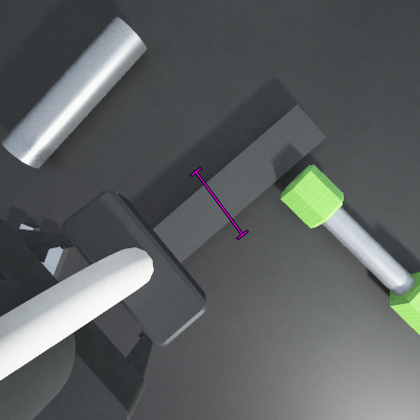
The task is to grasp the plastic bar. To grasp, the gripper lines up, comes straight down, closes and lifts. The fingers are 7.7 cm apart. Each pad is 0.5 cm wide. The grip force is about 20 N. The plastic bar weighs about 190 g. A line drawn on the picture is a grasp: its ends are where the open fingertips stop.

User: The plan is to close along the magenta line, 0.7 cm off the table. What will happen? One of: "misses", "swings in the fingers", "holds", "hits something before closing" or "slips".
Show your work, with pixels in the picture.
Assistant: Open fingertips: (195, 171) and (242, 234)
Way in: clear.
The fingers overlap it by 1.4 cm from their tips.
Width at the pads: 4.1 cm
Once gripped, the pads press on it about 5° from head-on.
Weight: about 190 g
Center of mass: (216, 204), 0.3 cm horizontally from the middle of where it's gripped
The pads can hold that.
Answer: holds
